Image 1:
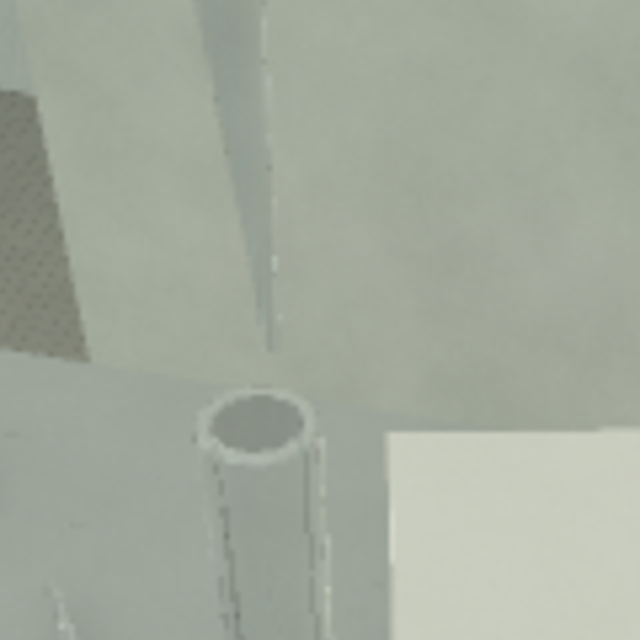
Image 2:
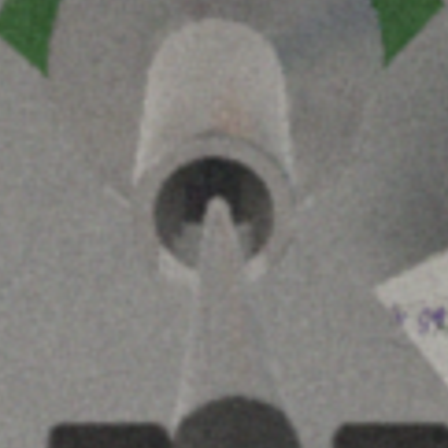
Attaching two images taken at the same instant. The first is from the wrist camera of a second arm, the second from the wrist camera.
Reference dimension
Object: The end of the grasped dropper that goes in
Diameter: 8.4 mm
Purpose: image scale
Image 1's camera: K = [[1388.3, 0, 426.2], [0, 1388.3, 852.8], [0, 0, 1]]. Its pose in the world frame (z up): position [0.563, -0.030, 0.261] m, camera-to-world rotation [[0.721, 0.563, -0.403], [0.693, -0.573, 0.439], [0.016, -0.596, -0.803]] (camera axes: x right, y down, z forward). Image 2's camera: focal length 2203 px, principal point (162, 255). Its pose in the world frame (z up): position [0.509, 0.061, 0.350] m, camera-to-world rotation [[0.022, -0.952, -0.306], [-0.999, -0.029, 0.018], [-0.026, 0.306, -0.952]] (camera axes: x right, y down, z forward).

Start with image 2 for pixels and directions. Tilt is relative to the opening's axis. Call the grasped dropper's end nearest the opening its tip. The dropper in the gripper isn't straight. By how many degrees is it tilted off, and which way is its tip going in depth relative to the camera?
2°, tip toward the camera
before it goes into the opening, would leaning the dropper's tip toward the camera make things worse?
yes
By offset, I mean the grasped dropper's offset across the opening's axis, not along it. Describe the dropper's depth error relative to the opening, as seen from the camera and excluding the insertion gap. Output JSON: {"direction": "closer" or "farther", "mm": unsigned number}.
{"direction": "closer", "mm": 4.4}
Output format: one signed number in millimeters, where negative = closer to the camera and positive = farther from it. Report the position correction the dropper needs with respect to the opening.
4.4
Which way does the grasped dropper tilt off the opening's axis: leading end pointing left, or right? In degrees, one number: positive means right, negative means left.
-1
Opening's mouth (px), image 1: (257, 423)
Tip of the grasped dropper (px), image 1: (272, 347)
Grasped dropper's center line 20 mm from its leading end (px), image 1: (250, 174)
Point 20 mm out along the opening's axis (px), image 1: (242, 271)
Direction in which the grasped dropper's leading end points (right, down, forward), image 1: [0.02, 0.60, 0.80]
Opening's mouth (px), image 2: (213, 214)
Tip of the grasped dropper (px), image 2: (217, 208)
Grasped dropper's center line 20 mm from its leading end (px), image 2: (223, 288)
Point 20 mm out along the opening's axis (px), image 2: (212, 283)
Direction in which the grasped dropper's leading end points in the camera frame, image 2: [0.00, -0.33, 0.94]
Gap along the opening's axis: 12.6 mm
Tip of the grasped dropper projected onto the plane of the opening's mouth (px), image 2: (217, 168)
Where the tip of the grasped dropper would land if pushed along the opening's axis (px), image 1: (280, 439)
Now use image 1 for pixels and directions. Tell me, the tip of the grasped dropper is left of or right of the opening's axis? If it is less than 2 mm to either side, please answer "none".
Right
